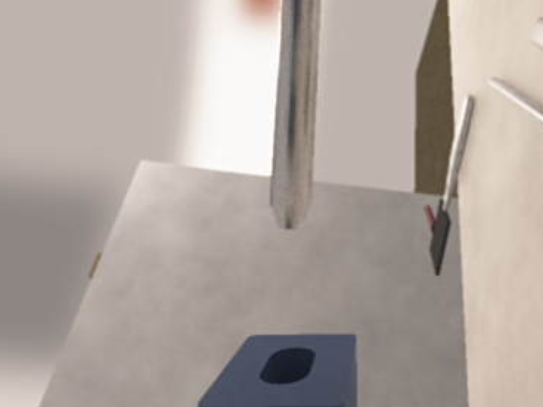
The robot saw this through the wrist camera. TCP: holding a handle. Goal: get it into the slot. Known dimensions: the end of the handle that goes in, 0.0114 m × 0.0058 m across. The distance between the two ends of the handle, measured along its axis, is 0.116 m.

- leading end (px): (290, 227)
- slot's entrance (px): (289, 364)
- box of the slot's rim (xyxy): [259, 347, 315, 384]
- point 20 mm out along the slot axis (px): (287, 228)
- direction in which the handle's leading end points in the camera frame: [-0.03, 0.99, -0.11]
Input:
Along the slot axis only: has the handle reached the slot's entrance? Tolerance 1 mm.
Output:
no
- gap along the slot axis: 19.2 mm
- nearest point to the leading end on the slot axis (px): (287, 233)
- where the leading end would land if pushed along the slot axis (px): (291, 346)
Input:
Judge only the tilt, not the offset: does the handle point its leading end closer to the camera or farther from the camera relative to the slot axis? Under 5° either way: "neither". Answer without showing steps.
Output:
neither
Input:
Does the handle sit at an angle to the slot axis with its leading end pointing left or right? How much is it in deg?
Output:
left, 3°
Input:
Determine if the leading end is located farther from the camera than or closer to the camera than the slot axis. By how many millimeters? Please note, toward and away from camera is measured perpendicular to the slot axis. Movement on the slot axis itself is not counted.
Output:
farther, 6.8 mm
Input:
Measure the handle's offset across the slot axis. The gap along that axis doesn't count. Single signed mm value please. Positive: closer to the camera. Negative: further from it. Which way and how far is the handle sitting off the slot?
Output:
-6.8
